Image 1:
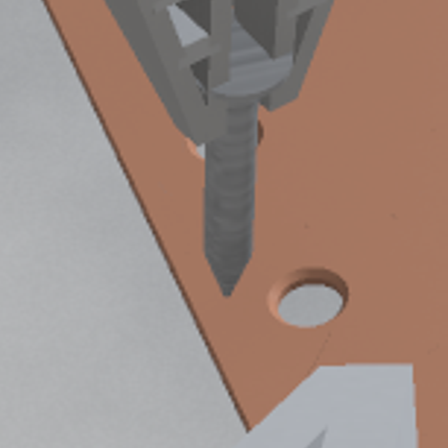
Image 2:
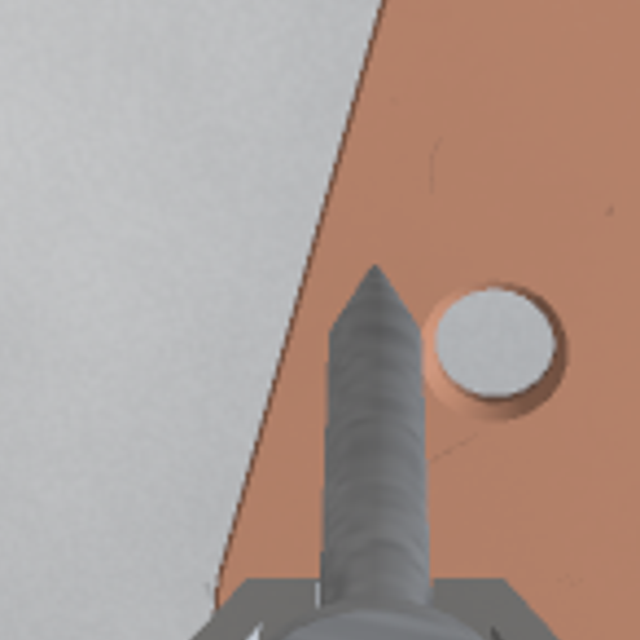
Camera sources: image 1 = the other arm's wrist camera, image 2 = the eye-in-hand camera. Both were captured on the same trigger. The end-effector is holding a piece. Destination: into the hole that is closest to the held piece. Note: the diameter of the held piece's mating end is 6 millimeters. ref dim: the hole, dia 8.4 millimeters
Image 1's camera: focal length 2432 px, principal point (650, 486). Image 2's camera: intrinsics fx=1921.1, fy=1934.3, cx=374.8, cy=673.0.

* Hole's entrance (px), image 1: (308, 297)
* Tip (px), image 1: (226, 295)
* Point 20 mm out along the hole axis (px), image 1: (286, 184)
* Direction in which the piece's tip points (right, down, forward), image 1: [-0.16, 0.56, 0.82]
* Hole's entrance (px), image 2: (493, 352)
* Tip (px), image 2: (375, 271)
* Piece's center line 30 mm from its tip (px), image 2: (375, 544)
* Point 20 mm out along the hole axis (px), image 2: (478, 479)
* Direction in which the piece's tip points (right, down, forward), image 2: [0.00, -0.66, 0.75]
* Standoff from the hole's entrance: 1 mm
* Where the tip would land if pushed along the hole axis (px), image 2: (377, 264)
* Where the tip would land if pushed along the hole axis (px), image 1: (228, 303)
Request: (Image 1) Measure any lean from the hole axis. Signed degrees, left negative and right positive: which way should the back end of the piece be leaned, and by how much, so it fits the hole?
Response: -9°
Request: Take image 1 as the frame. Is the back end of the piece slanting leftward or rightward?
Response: It slants rightward.
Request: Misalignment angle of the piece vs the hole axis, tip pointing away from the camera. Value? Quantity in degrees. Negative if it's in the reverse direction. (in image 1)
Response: +6
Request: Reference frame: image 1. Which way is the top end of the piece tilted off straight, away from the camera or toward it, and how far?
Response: Toward the camera, 6 degrees
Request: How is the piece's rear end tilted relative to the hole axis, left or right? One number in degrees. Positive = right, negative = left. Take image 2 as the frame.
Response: +7
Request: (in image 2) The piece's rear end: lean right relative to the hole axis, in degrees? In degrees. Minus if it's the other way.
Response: +7
